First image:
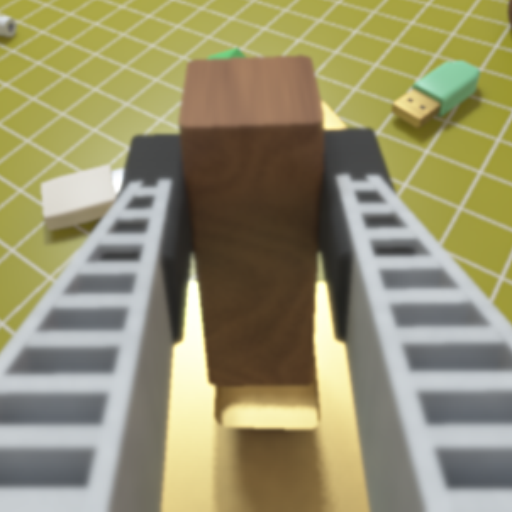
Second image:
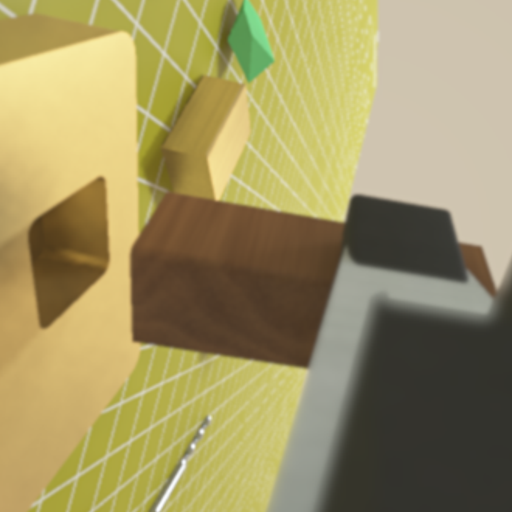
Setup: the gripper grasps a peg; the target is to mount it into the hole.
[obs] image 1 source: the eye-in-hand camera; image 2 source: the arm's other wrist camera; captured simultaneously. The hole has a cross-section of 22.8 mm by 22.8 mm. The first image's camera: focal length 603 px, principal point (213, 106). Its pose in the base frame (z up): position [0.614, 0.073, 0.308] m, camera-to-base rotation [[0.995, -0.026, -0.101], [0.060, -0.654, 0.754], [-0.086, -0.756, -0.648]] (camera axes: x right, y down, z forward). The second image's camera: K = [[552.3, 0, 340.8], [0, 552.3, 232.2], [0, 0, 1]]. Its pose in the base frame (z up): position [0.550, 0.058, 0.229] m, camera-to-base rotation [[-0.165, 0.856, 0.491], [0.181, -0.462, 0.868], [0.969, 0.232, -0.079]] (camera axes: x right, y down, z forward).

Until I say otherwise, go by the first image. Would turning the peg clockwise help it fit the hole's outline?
Yes.
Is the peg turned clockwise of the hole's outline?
No.
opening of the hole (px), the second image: (74, 250)
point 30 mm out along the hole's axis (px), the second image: (229, 289)
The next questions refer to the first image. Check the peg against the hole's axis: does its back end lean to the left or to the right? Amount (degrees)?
1 degree right
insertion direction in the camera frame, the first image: [0.09, 0.76, 0.65]
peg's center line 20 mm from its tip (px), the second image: (260, 282)
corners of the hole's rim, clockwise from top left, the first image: (218, 325), (314, 326), (321, 428), (212, 425)
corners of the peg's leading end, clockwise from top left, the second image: (169, 188), (167, 276), (131, 346), (129, 249)
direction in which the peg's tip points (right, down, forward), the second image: [-0.98, -0.17, -0.07]
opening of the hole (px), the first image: (266, 373)
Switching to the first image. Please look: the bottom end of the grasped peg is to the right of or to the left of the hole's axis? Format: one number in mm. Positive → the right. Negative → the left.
-1.1
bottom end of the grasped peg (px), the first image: (258, 340)
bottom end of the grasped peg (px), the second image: (151, 264)
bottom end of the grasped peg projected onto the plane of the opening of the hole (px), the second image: (73, 245)
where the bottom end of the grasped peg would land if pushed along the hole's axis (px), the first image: (261, 374)
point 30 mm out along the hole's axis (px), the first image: (261, 300)
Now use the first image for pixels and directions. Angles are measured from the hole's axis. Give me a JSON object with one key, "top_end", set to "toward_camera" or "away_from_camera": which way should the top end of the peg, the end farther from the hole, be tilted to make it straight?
{"top_end": "toward_camera"}
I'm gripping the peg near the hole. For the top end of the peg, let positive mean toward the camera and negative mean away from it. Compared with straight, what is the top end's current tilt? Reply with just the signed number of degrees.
-9
